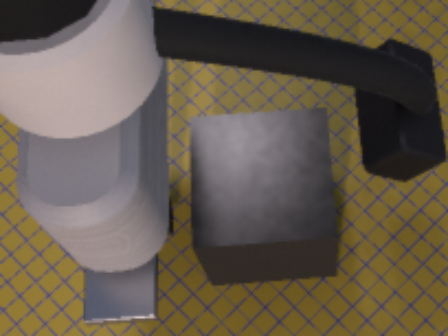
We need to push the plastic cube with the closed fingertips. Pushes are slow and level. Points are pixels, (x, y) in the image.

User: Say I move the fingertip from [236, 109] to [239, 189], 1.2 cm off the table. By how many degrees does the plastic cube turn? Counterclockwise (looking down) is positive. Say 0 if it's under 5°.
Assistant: 24
